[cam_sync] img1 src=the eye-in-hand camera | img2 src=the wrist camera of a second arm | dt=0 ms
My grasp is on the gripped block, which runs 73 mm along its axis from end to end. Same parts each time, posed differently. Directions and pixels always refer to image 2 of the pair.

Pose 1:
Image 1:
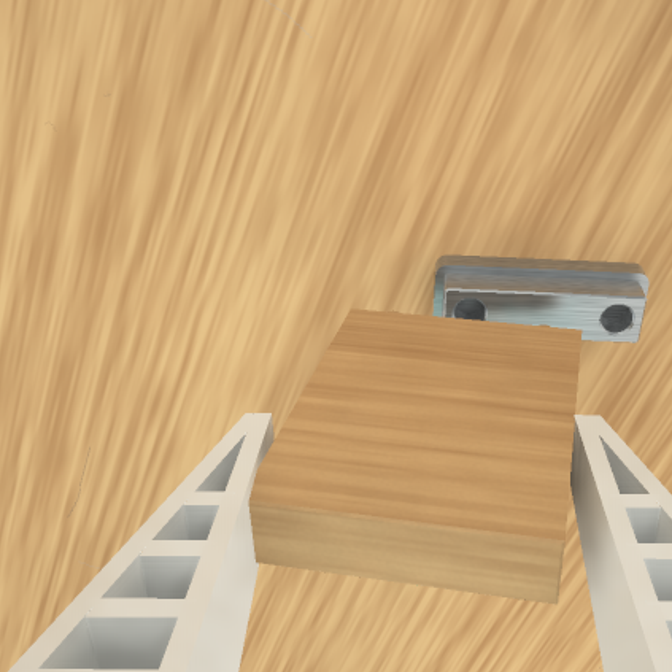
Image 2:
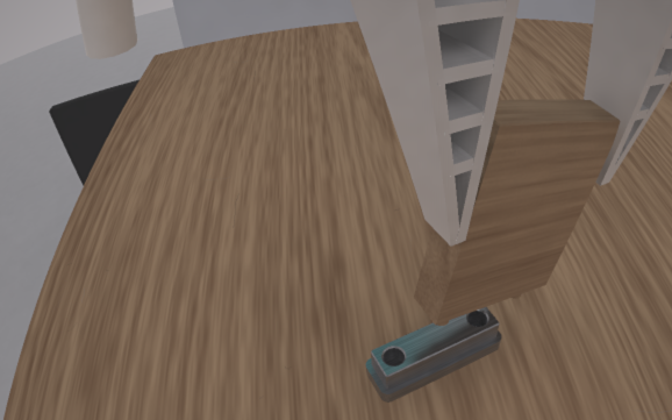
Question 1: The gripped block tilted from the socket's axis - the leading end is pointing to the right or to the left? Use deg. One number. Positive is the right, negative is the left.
-8.6
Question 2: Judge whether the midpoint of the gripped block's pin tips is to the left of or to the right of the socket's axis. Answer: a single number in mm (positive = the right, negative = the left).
12.1
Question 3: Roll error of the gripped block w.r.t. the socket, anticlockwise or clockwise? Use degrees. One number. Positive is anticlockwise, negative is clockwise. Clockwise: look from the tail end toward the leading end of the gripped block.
2.3

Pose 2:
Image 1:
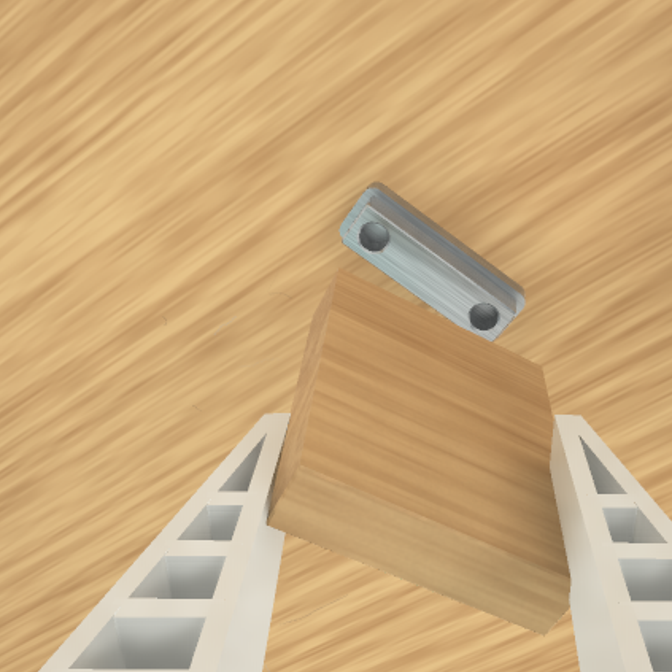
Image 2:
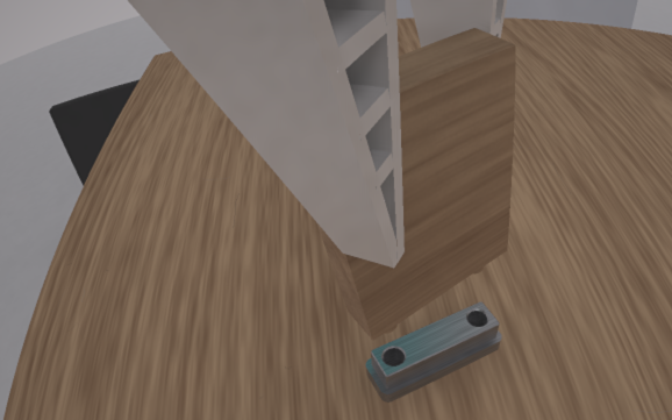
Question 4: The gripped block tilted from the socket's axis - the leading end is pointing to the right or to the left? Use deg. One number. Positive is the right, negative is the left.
6.3
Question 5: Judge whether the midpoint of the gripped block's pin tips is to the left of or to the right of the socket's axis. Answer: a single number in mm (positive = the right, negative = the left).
-2.7
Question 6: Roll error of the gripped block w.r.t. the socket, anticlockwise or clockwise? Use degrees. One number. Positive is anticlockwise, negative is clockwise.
6.9

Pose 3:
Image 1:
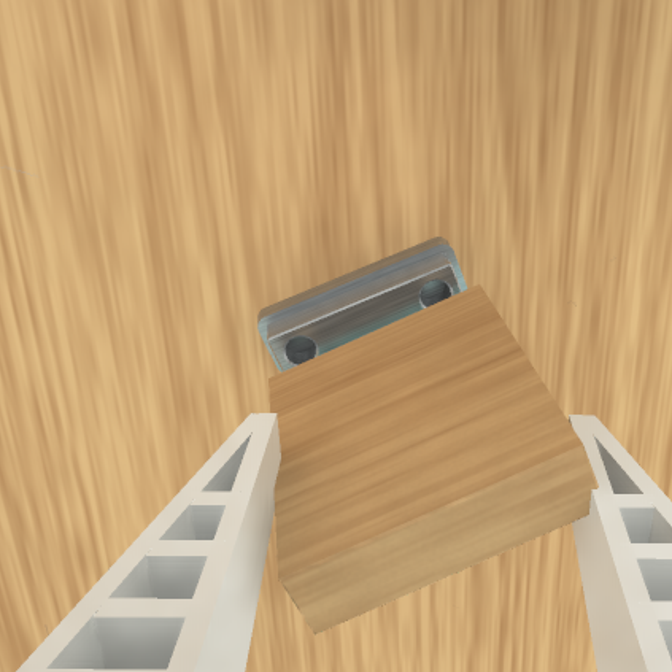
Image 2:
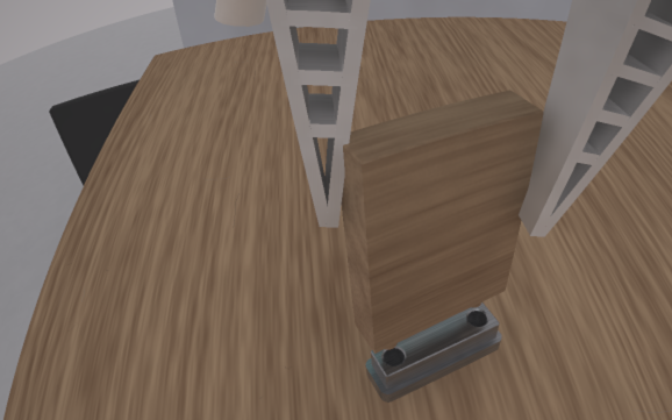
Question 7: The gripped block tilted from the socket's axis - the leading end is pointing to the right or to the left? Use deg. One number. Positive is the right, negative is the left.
0.0
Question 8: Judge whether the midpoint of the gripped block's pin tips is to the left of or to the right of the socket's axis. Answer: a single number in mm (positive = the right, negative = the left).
-2.2
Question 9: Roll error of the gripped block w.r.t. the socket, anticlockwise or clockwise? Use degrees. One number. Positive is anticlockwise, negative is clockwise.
1.9

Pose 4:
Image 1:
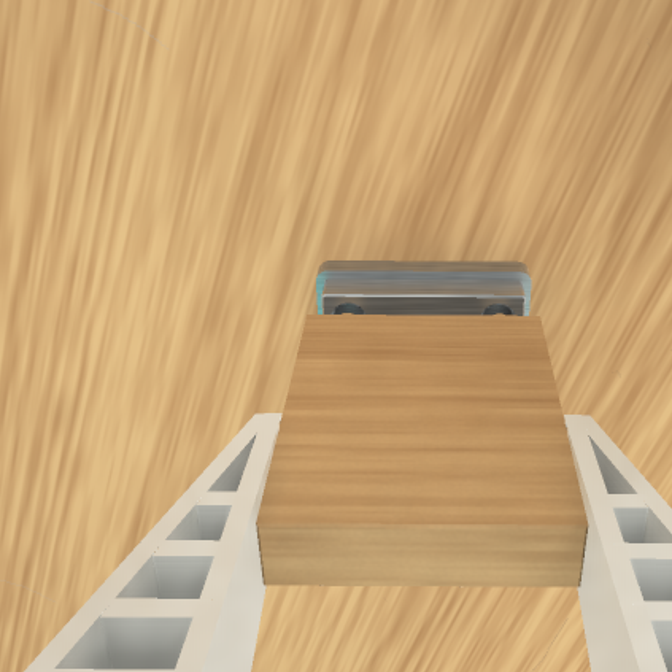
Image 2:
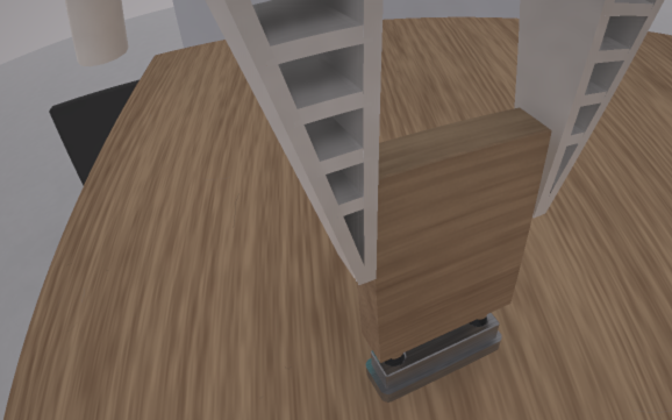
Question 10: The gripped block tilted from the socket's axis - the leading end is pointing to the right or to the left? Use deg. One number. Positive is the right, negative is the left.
0.0
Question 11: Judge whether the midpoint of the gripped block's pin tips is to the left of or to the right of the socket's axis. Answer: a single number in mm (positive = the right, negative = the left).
0.0
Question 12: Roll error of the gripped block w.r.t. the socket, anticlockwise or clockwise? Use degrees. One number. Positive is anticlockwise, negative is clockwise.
0.0

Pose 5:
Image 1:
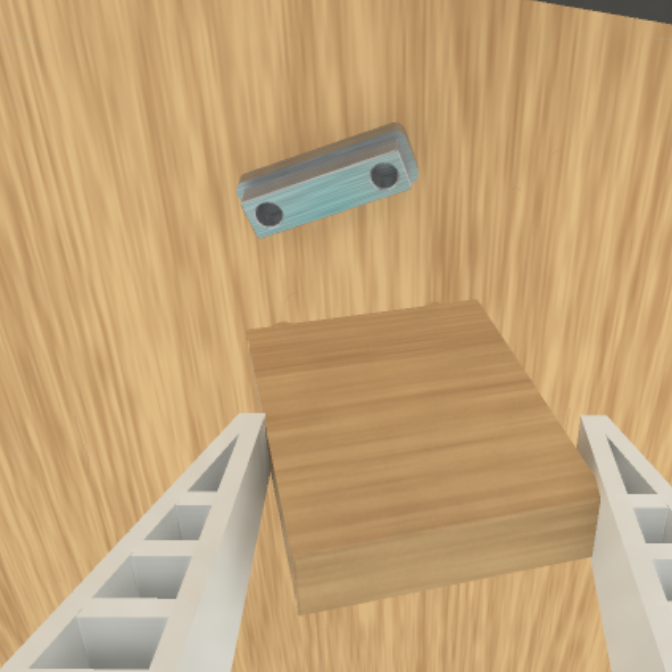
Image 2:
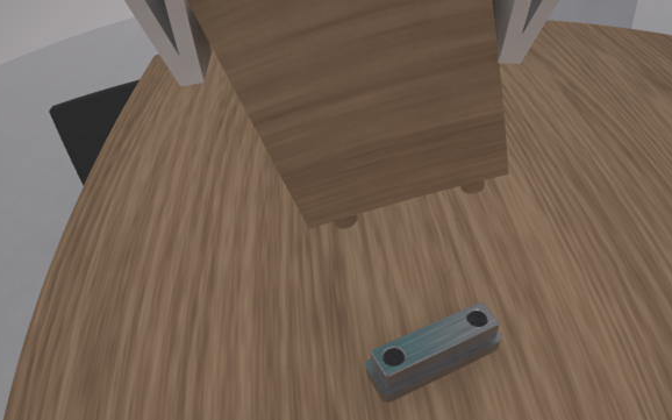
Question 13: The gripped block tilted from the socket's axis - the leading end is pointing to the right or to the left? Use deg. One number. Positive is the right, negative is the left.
11.3
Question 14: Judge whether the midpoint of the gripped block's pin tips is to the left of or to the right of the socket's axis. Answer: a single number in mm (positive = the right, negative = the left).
-9.9
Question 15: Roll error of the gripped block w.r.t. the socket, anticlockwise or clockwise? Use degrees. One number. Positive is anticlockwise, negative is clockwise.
-19.3

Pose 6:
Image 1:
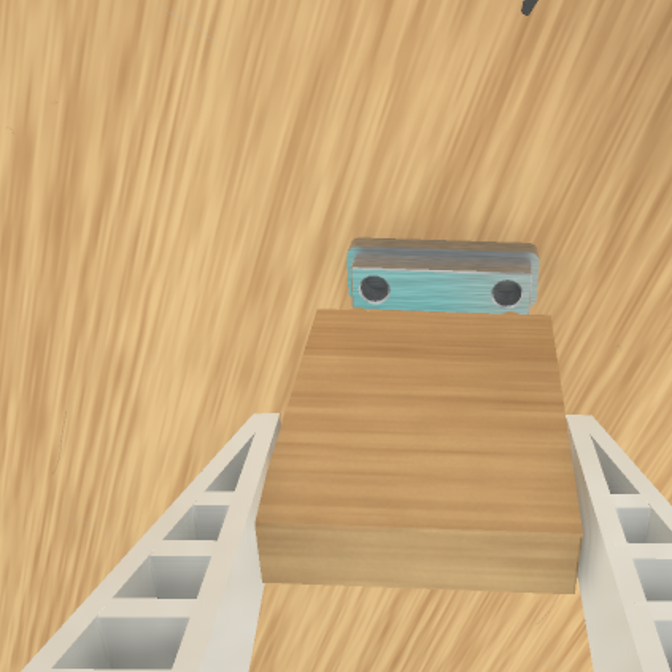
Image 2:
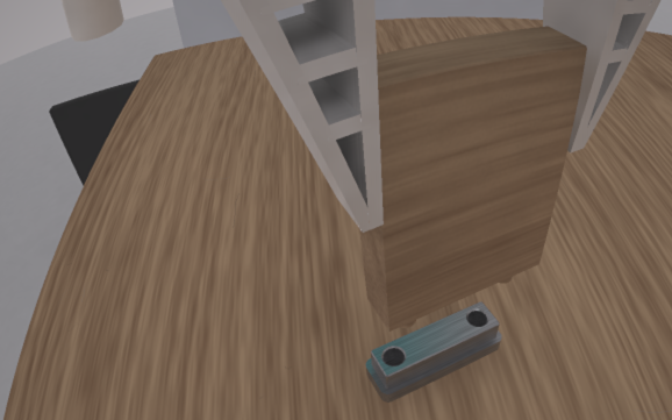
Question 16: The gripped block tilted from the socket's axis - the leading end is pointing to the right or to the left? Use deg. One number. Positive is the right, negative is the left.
1.1
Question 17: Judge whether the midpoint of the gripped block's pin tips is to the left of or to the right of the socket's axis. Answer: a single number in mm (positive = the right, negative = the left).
4.2
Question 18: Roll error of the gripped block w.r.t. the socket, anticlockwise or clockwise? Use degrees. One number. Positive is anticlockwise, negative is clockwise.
-0.1
